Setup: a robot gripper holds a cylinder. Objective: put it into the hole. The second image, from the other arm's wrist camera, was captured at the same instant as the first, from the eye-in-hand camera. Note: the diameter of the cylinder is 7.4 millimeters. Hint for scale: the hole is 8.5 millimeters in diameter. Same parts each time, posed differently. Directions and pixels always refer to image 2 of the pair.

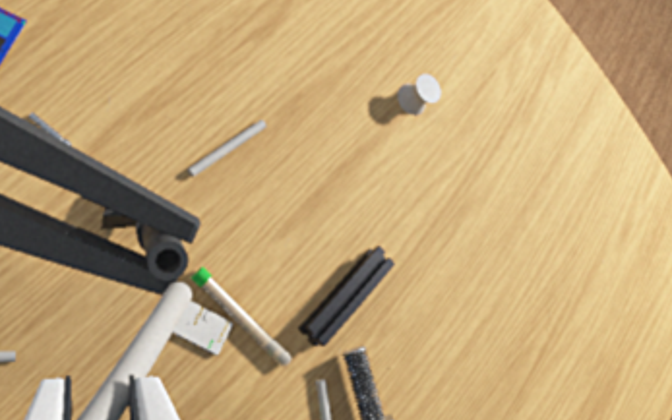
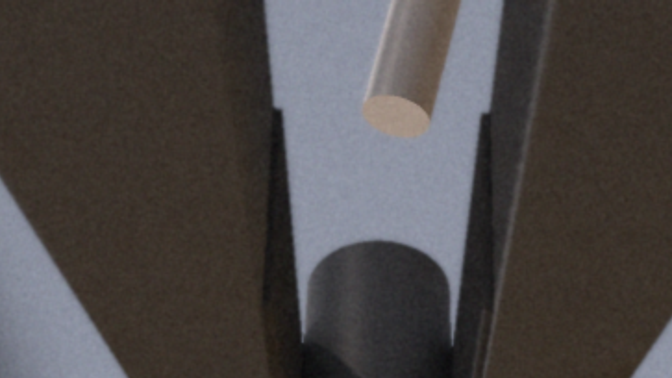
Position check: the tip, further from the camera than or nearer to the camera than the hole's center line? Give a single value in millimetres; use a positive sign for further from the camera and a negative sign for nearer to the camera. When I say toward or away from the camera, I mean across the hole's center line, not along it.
0.9
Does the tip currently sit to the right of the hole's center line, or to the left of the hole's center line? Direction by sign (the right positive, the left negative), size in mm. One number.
1.5
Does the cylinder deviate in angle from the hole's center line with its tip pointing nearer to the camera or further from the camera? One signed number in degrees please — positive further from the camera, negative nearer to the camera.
18
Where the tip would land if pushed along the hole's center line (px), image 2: [394, 300]

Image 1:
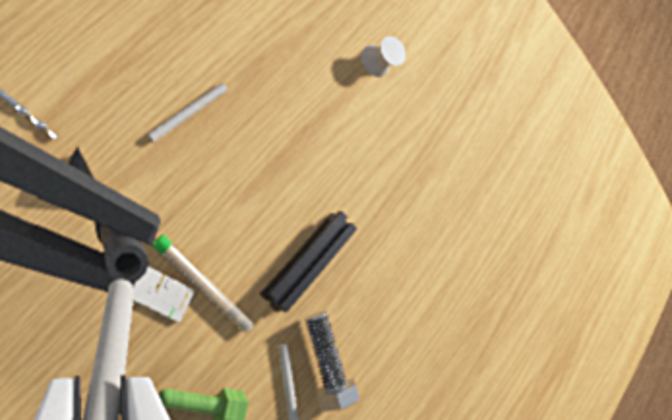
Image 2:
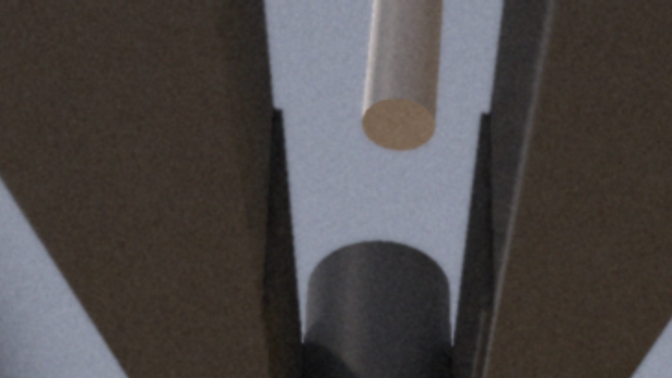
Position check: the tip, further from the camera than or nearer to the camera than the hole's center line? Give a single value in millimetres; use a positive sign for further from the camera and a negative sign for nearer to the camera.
-3.8
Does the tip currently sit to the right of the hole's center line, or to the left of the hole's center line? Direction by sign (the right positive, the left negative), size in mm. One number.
1.7
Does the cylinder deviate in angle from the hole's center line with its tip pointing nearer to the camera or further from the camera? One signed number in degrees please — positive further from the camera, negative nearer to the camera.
9
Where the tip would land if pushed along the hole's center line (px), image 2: [397, 264]

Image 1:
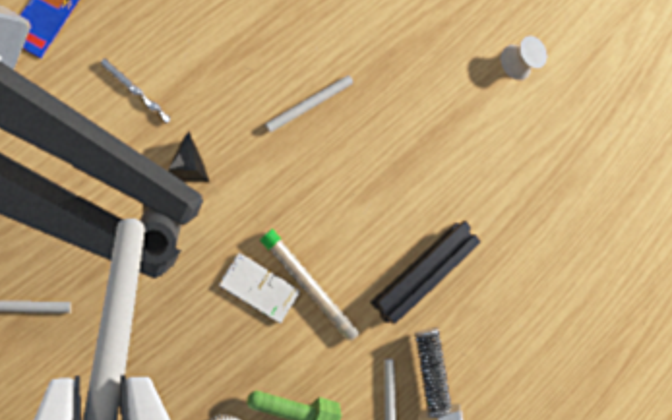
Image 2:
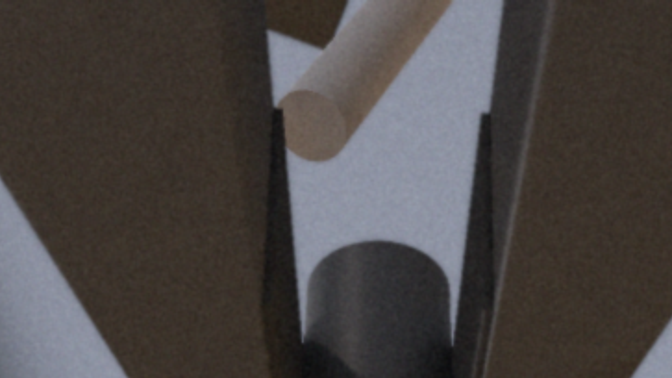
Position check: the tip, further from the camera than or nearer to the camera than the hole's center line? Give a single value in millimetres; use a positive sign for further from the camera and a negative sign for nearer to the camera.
-7.7
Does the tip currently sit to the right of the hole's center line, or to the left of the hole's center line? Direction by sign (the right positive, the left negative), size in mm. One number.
-7.1
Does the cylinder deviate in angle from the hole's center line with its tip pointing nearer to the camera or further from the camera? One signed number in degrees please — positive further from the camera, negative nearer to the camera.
-10
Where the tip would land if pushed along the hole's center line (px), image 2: [303, 227]

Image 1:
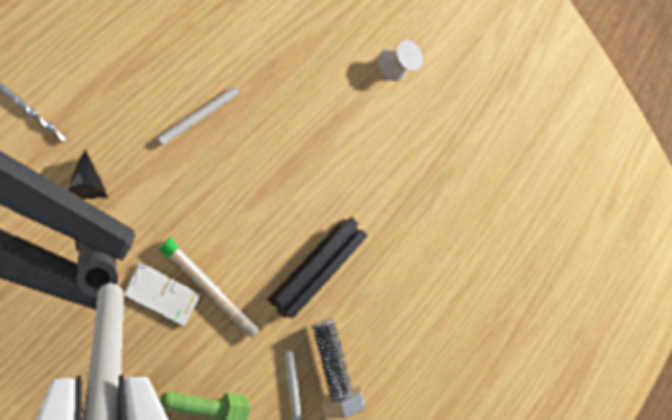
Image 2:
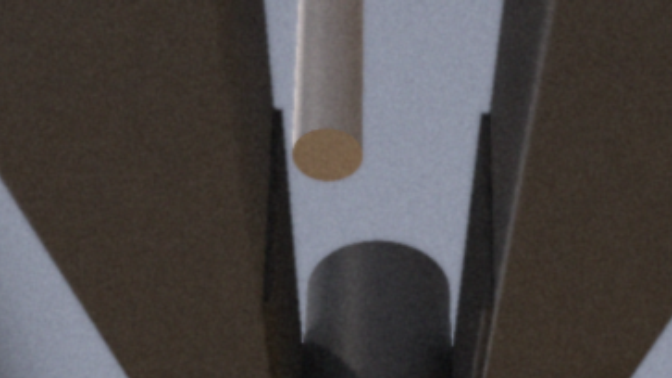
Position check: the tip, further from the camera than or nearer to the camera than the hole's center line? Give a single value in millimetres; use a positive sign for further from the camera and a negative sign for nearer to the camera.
2.0
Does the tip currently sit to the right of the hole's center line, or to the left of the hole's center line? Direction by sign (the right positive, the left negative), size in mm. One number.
-5.5
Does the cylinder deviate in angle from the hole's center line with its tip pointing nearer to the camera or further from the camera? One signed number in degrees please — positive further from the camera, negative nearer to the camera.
4
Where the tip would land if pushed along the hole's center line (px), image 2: [319, 306]

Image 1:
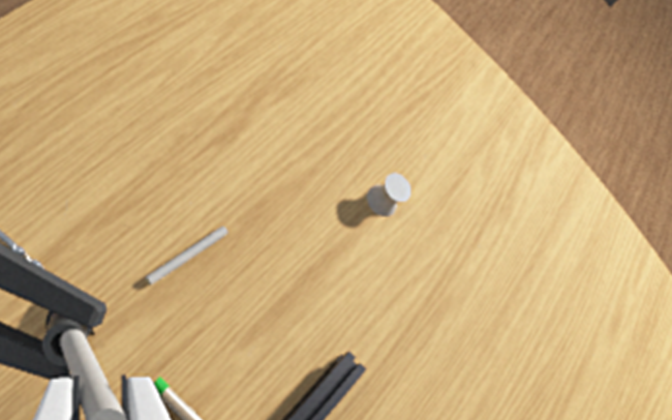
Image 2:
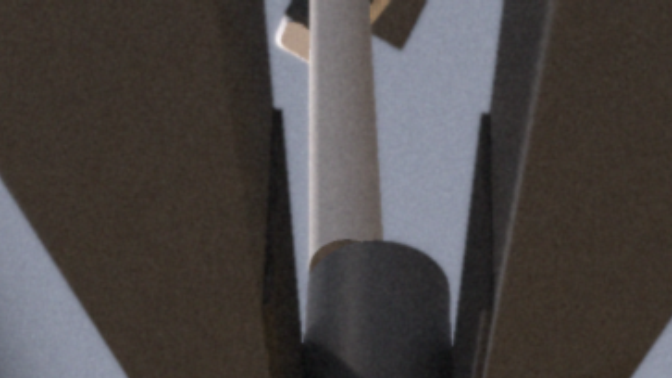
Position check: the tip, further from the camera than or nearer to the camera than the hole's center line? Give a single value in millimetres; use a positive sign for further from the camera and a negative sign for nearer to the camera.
1.9
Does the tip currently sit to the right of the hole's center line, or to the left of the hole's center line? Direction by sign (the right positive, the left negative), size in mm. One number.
-3.1
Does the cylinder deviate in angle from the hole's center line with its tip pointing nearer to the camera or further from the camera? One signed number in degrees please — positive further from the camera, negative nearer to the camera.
-6
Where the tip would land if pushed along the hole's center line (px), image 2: [345, 306]
